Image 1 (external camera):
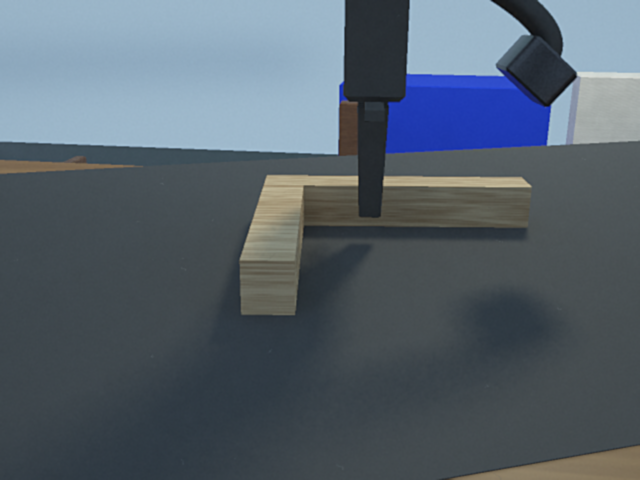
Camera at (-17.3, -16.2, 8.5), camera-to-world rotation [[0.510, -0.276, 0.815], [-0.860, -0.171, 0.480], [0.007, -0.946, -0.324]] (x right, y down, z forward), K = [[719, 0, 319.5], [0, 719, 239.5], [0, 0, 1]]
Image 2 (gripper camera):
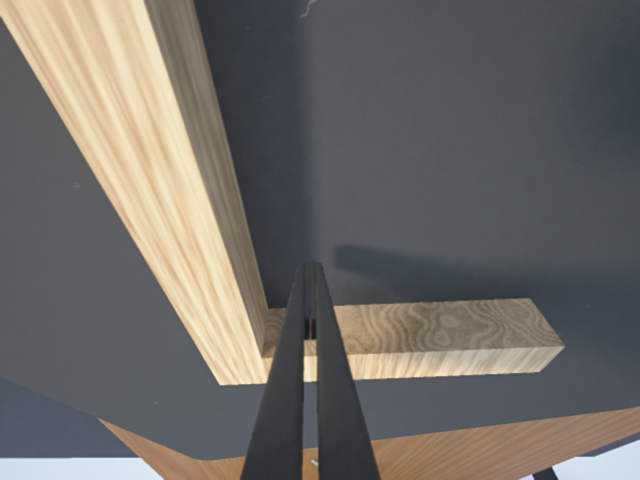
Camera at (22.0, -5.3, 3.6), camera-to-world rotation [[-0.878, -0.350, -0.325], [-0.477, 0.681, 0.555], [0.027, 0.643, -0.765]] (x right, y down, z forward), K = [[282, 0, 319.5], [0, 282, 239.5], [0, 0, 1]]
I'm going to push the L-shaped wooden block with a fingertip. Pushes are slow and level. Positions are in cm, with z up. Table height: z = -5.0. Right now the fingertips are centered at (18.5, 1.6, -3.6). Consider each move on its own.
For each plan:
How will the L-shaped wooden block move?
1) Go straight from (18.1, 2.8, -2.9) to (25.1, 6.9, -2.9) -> It slides along with almost no turn.
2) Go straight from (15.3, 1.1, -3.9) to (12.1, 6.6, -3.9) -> It slides, and turns clockwise by about 15° (seen from above).
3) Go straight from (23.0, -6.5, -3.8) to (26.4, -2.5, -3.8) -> It slides, and turns counterclockwise by about 15° (seen from above).
